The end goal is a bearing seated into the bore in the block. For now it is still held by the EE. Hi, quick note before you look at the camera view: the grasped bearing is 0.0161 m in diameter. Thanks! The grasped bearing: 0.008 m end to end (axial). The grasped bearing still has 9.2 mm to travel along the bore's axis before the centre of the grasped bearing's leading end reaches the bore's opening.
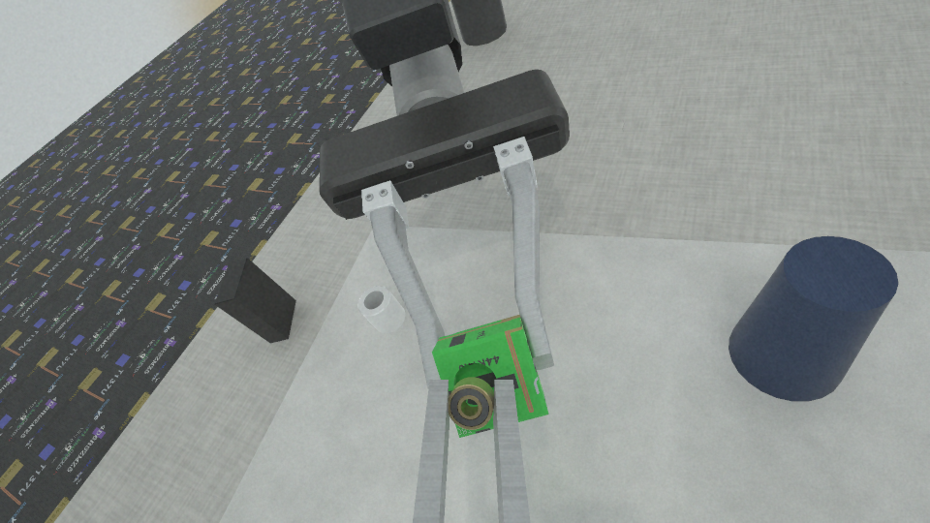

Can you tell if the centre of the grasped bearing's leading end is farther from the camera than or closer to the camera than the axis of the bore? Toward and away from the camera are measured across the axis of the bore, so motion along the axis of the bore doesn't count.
Farther

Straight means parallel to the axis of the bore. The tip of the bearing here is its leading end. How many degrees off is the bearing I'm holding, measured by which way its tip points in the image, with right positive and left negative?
6°

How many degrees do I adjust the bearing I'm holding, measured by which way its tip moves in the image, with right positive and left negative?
-6°

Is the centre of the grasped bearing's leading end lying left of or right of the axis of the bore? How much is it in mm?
0.0 mm
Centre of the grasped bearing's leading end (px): [473, 398]
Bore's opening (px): [475, 384]
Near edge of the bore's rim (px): [478, 363]
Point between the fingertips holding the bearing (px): [471, 400]
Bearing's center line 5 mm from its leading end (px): [470, 404]
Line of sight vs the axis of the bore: 22°
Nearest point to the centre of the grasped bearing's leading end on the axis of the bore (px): [473, 393]
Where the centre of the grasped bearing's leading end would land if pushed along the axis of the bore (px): [474, 388]
